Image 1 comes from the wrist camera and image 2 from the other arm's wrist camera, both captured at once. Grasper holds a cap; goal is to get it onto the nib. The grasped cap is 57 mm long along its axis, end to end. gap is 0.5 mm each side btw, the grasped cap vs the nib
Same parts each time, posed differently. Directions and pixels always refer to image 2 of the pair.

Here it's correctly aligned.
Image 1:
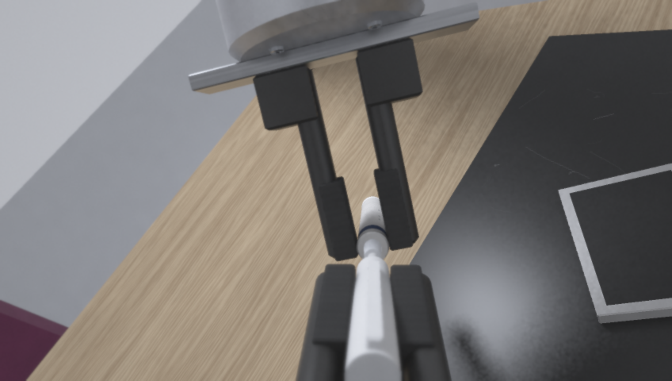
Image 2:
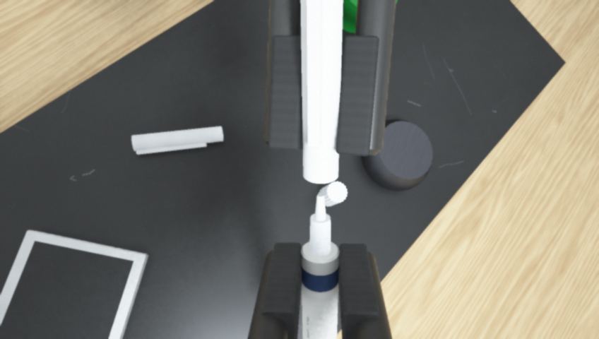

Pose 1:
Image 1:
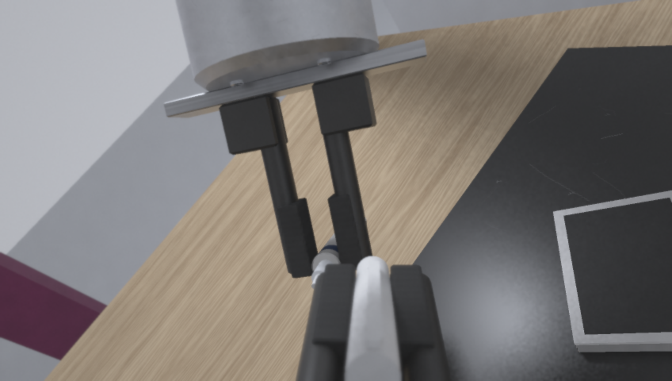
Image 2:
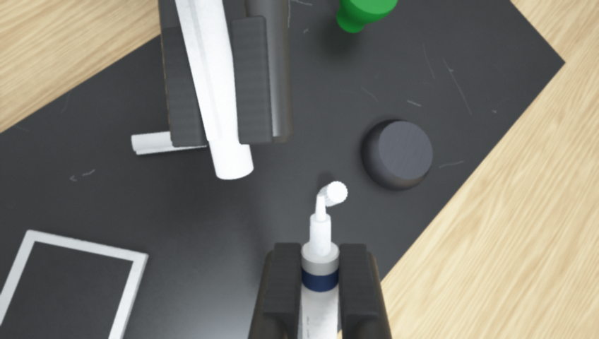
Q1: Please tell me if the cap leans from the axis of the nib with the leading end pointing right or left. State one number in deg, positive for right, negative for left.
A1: 6

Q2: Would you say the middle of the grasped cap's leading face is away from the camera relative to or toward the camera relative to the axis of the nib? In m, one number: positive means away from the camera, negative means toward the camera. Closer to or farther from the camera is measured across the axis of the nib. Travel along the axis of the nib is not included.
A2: -0.0032

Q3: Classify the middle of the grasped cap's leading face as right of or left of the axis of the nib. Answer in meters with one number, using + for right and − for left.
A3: -0.0241

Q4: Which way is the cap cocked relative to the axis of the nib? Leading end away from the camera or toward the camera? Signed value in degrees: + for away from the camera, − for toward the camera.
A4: -2

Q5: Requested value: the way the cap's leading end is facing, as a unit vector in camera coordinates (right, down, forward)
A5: [0.12, 0.92, 0.38]

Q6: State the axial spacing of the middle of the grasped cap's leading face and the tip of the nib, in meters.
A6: 0.0103 m

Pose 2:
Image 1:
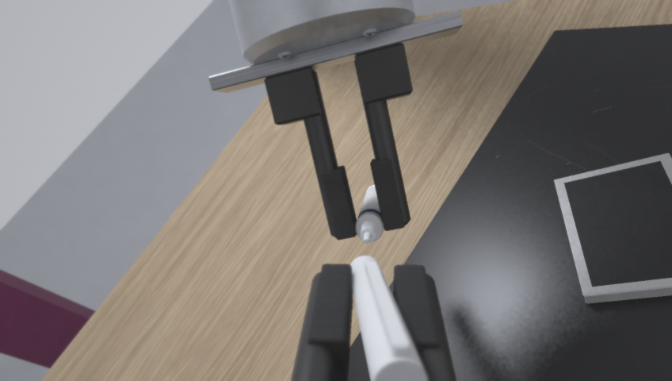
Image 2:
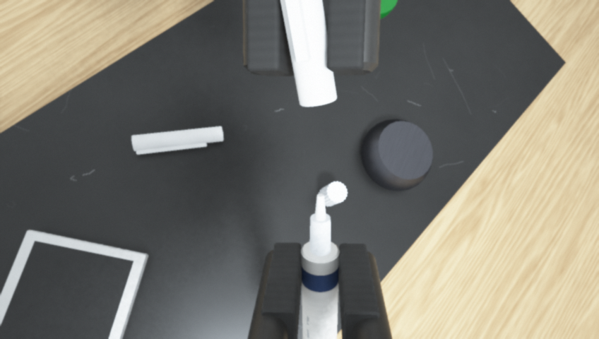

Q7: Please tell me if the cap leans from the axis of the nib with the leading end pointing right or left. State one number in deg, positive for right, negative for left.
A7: 10

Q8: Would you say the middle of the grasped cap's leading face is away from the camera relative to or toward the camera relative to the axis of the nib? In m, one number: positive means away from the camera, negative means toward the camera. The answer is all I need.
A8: 0.0013

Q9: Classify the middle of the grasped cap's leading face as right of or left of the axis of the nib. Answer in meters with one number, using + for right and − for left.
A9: -0.0007

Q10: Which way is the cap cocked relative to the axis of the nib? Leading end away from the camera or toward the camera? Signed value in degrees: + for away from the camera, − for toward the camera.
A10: -3

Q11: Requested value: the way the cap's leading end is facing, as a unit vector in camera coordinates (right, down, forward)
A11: [0.18, 0.92, 0.35]

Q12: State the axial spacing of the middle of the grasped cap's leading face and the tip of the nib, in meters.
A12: 0.0280 m

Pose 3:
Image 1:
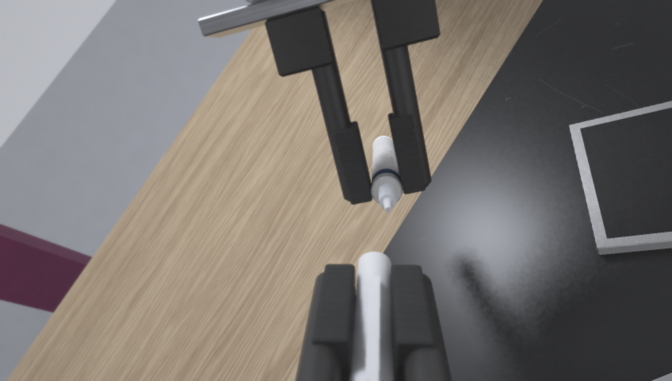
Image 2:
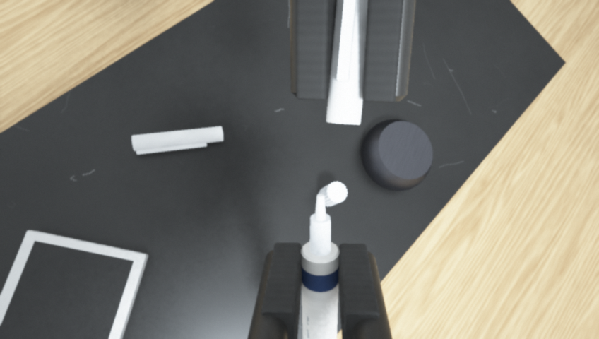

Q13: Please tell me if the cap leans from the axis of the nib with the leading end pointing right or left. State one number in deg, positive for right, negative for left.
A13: -4

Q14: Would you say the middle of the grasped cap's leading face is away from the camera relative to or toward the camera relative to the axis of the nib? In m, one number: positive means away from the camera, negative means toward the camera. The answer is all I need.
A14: 0.0089

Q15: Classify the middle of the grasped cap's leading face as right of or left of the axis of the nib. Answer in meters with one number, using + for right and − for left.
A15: 0.0063

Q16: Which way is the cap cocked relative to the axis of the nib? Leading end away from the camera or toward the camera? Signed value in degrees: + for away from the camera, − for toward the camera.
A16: -18

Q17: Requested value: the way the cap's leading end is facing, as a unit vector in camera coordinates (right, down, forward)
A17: [-0.08, 0.99, 0.12]

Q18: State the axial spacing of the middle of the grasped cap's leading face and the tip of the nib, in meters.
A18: 0.0197 m

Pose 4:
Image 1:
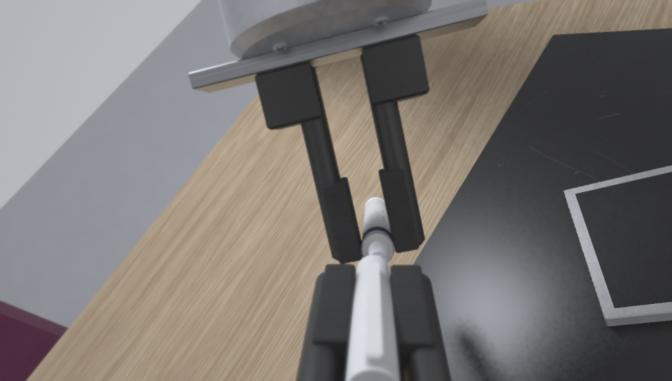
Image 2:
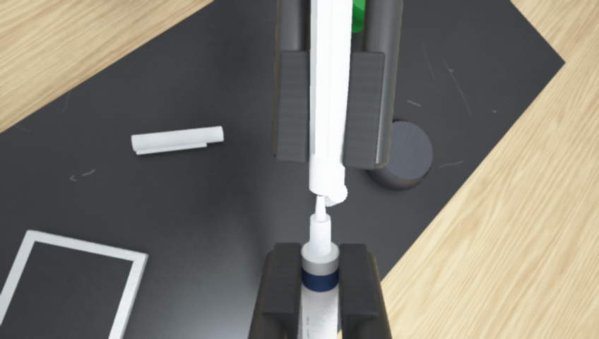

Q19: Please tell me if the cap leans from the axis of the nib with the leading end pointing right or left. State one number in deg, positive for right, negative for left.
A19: -1

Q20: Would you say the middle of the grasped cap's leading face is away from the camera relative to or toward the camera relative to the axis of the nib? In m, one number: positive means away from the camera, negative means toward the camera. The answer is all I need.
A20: -0.0006

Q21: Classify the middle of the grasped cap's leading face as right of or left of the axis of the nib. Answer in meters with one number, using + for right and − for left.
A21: 0.0017

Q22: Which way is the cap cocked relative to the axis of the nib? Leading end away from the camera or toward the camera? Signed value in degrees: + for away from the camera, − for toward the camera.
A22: -4

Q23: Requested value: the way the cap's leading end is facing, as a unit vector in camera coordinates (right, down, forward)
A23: [0.00, 0.94, 0.35]

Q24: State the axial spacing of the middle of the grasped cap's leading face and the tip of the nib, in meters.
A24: 0.0026 m

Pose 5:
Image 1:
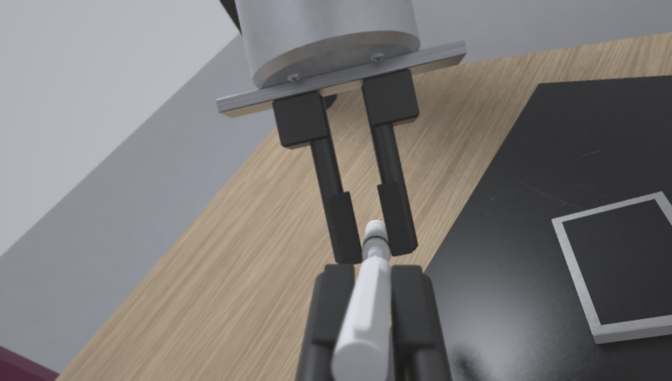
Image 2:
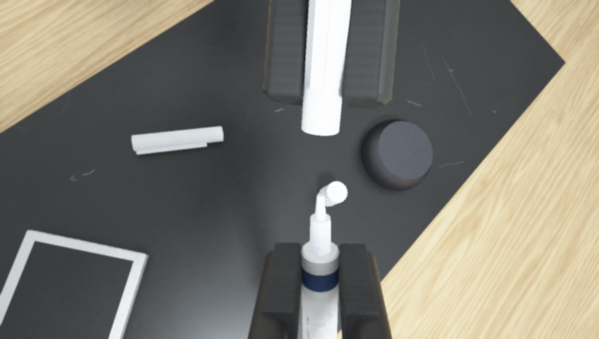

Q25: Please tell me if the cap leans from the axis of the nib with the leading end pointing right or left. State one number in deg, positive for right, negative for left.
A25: -4

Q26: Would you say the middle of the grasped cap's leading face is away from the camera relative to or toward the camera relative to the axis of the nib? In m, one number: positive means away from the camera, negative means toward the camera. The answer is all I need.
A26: -0.0015

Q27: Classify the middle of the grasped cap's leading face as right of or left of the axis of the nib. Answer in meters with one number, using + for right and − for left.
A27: -0.0002

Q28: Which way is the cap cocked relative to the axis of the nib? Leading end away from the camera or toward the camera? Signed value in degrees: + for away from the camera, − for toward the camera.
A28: -4

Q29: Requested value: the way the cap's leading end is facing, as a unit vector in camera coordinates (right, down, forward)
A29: [-0.06, 0.94, 0.34]

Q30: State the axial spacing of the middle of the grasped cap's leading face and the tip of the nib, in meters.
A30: 0.0207 m
